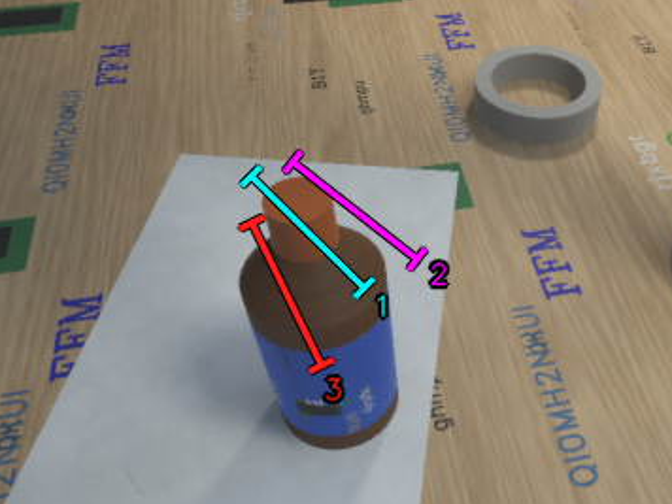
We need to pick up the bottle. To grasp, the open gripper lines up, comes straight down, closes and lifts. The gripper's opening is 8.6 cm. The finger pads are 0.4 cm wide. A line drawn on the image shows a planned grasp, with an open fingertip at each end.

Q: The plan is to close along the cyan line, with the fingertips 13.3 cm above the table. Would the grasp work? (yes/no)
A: yes
